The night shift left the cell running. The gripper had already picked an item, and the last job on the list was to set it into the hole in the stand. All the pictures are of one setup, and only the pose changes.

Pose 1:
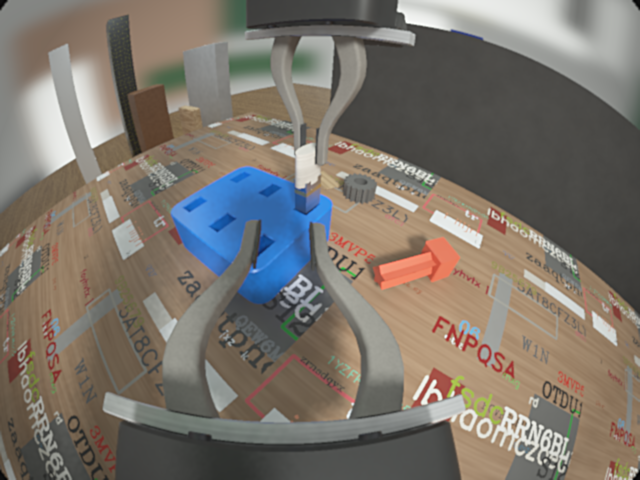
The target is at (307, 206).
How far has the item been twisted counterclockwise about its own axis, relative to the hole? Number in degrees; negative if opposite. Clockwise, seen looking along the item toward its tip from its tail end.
0
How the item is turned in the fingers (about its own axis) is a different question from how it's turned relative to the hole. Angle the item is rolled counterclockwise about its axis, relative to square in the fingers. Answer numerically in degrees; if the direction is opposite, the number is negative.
0
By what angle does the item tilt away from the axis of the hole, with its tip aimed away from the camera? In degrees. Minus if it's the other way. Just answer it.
0
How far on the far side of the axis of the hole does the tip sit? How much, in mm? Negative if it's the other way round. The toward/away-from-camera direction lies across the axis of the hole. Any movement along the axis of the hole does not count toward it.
0
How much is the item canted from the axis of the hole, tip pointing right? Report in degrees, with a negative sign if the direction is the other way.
0
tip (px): (307, 205)
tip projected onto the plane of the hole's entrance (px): (307, 206)

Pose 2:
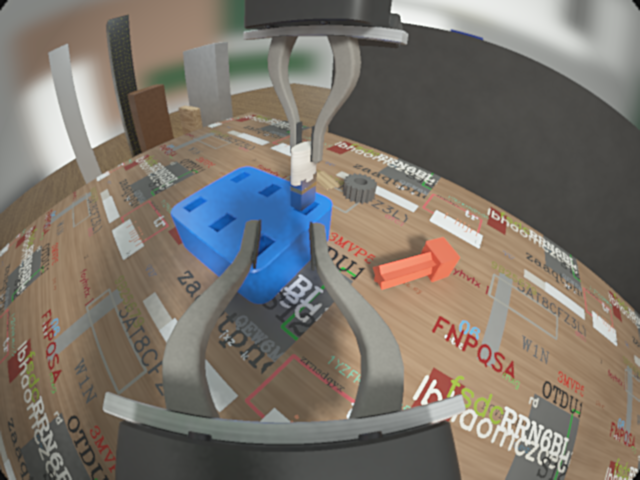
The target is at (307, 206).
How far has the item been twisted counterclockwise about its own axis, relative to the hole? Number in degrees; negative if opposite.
0
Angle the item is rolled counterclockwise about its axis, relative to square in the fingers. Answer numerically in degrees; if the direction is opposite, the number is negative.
0
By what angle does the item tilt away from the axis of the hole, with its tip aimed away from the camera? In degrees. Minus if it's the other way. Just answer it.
-1
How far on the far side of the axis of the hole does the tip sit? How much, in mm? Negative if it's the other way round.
2
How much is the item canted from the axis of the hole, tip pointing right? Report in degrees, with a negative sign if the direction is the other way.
-1
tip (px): (303, 203)
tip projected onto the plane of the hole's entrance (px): (303, 204)

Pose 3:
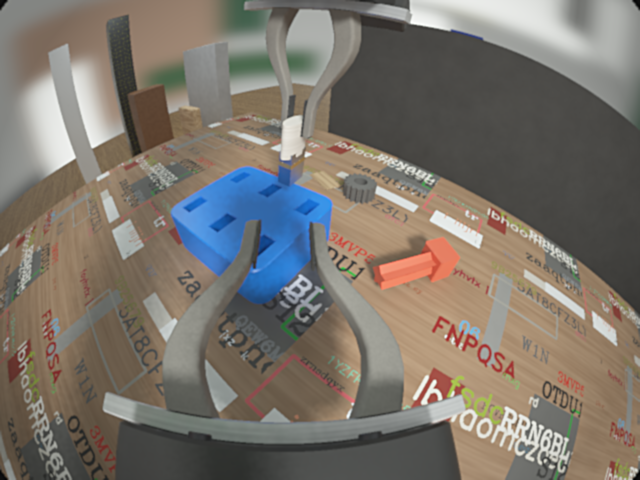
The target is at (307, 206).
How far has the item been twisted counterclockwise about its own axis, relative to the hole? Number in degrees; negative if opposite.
6
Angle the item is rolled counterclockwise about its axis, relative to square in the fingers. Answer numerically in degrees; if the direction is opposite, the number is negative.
7
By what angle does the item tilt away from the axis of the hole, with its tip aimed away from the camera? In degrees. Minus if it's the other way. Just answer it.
4
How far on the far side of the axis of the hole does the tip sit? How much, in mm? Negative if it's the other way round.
9
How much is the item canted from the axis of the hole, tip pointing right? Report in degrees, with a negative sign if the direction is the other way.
-5
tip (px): (290, 179)
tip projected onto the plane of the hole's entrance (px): (290, 198)

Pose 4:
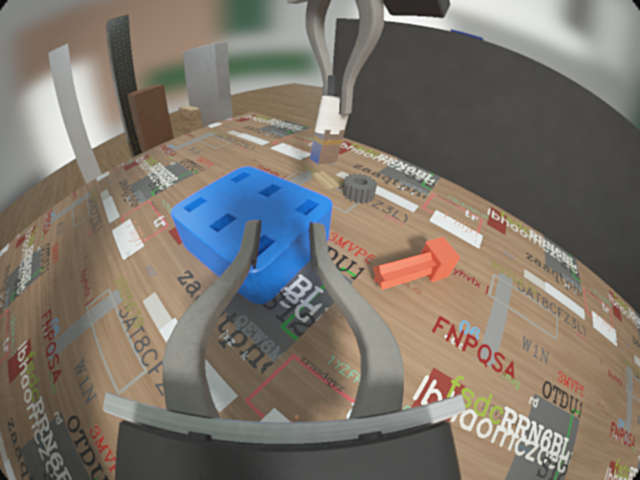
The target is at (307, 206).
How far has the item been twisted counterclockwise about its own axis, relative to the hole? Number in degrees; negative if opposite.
-18
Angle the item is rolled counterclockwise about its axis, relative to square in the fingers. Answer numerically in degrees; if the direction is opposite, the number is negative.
0
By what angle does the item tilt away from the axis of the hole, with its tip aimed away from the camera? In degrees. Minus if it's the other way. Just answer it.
-5
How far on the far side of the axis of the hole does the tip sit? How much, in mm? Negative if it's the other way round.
13
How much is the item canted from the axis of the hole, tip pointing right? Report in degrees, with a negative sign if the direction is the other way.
-8
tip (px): (323, 160)
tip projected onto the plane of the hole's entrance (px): (320, 196)

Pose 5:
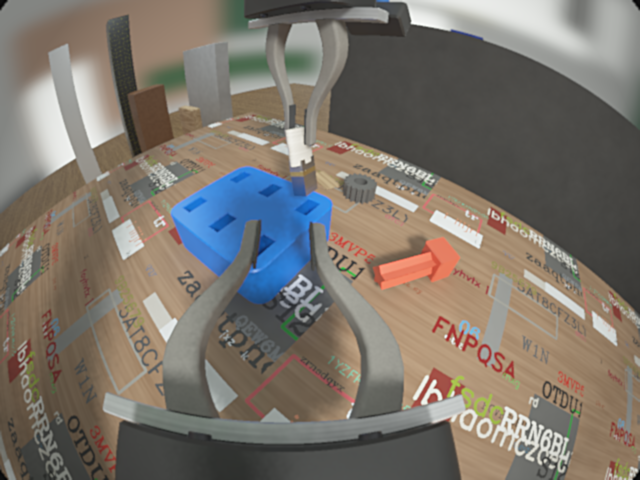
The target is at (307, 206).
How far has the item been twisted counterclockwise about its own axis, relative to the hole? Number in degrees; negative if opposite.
8
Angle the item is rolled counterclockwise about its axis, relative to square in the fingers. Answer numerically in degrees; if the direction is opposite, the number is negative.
17
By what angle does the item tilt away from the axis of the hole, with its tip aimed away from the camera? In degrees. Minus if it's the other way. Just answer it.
-15
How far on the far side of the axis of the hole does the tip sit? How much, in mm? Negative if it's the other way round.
1
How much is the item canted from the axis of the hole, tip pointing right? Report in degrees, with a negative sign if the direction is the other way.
9
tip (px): (306, 192)
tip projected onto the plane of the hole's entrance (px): (305, 204)

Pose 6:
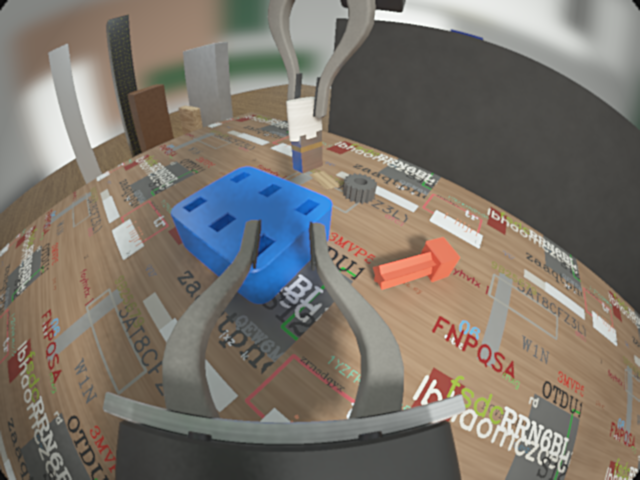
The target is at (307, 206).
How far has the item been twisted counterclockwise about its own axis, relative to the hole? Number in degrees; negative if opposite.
-14
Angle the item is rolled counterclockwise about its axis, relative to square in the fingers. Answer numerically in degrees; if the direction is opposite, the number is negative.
-18
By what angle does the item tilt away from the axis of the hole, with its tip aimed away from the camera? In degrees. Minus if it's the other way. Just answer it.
-4
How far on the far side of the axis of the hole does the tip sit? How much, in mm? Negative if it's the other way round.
0
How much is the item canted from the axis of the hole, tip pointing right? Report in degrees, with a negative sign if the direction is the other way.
5
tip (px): (308, 167)
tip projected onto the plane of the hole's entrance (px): (307, 206)

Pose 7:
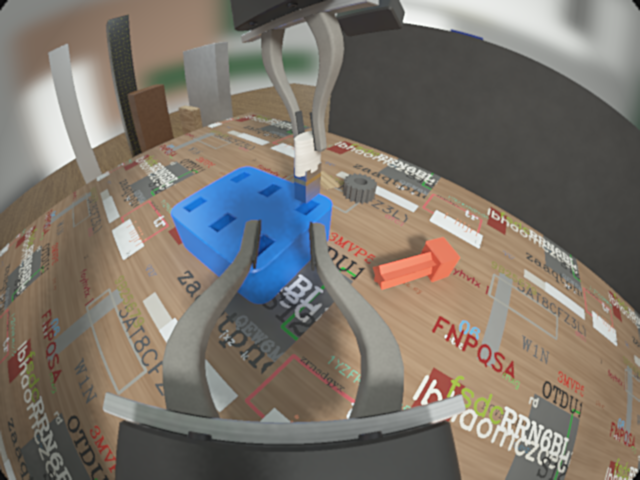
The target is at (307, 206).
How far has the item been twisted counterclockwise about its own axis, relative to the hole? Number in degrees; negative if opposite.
0
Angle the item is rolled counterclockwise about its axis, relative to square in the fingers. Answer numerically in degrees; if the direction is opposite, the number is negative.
11
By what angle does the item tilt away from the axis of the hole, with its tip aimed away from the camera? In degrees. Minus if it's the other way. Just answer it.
0
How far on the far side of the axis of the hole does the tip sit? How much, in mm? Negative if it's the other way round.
0
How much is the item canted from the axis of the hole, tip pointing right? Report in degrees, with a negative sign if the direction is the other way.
0
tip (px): (307, 196)
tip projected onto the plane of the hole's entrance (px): (307, 206)

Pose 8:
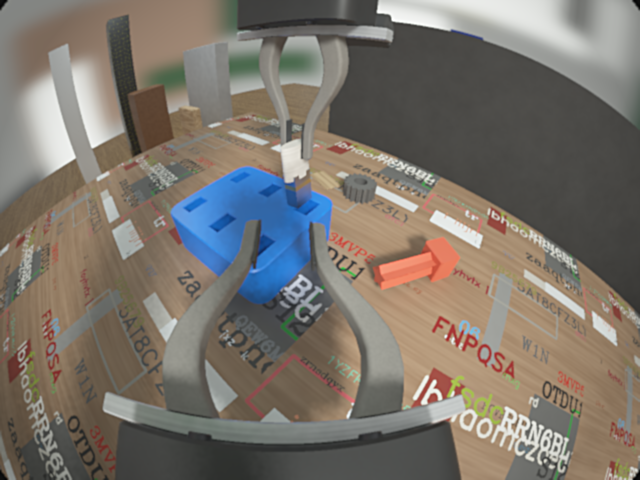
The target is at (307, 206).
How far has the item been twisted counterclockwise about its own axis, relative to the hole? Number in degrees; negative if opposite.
0
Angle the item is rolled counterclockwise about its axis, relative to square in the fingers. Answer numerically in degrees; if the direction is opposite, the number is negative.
0
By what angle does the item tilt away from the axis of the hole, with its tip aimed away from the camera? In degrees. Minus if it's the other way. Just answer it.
-4
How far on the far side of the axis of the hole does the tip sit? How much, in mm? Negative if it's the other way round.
4
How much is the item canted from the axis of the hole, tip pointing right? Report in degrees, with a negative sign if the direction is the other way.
5
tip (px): (299, 201)
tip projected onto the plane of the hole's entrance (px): (299, 202)
